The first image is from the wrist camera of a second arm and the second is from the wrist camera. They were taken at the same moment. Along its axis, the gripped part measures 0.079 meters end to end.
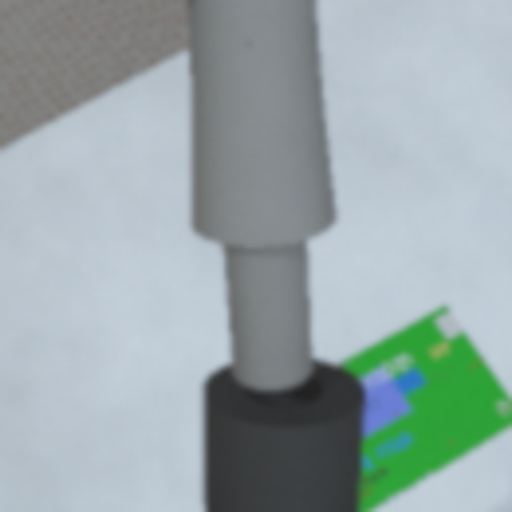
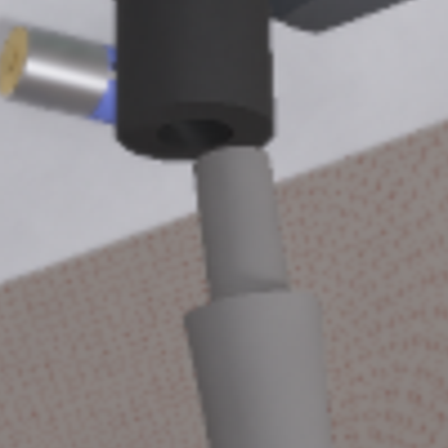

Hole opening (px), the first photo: (284,388)
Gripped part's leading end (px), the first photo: (272,370)
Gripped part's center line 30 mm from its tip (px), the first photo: (254,56)
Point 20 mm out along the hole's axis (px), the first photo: (288,194)
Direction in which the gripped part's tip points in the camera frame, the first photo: [0.05, 0.95, 0.32]
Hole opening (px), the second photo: (195,134)
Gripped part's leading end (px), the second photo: (231,160)
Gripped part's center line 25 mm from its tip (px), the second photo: (266,412)
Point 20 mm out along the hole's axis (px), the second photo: (200,328)
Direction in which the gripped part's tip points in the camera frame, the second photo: [-0.14, -0.92, 0.37]
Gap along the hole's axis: 4 mm
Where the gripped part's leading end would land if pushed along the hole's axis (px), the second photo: (230,124)
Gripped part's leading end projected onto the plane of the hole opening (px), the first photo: (272,407)
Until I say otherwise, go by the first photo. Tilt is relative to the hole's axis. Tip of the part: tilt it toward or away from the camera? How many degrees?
Toward, 4°
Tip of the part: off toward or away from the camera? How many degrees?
Away, 4°
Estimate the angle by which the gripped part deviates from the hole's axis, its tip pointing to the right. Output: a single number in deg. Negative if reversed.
4
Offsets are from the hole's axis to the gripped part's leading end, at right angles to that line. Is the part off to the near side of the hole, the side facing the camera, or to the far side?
near
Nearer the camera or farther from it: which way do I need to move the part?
Farther from it.
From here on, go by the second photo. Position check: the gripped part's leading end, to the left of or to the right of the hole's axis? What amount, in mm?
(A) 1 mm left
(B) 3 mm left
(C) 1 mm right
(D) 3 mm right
D
